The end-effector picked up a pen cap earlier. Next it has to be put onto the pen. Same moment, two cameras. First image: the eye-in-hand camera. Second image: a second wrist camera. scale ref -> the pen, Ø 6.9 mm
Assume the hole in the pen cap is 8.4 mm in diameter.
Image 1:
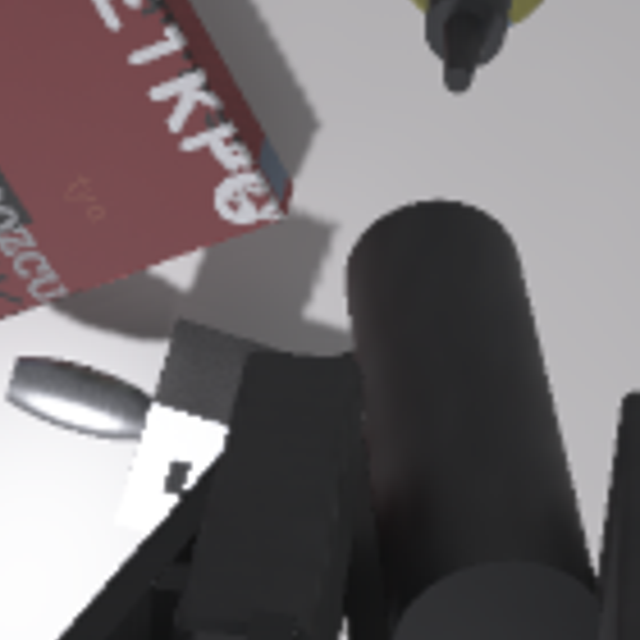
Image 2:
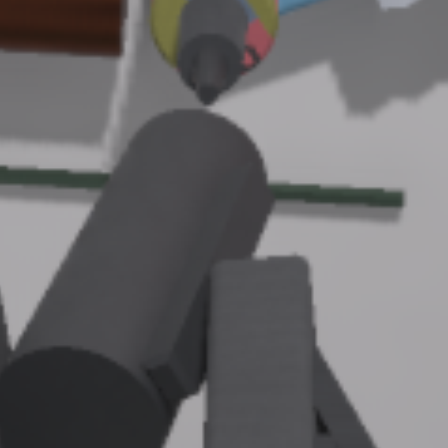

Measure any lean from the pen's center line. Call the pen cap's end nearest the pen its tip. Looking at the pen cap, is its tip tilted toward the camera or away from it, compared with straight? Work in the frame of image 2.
toward
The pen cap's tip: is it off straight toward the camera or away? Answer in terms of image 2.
Toward, by 3°.
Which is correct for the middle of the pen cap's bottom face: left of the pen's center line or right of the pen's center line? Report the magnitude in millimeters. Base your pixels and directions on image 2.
0.5 mm left
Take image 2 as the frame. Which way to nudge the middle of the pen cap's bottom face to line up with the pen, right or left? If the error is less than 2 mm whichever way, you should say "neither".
neither
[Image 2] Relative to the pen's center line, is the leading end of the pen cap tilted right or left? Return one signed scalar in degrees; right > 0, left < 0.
10
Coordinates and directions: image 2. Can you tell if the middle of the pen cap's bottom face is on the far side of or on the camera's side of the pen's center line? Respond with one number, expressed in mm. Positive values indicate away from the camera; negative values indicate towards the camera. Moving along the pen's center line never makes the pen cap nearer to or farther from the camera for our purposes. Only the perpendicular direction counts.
-2.1
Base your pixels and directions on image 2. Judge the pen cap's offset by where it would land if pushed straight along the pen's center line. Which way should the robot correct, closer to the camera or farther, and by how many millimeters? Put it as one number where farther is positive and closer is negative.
+2.1 mm
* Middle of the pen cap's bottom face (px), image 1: (432, 273)
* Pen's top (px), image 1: (457, 81)
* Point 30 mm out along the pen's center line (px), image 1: (423, 311)
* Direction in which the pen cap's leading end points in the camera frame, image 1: [-0.12, -0.62, 0.77]
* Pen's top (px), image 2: (207, 94)
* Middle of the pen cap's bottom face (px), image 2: (195, 174)
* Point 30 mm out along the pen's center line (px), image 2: (196, 238)
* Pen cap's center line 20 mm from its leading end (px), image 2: (137, 295)
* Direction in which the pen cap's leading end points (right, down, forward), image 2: [0.24, -0.52, 0.82]
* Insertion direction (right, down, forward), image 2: [0.06, -0.50, 0.86]
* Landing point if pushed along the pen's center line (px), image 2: (204, 72)
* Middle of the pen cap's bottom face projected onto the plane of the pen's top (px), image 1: (457, 106)
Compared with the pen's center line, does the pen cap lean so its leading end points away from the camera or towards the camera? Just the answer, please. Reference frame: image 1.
Away
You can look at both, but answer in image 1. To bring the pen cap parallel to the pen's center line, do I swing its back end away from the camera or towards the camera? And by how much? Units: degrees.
2 degrees away
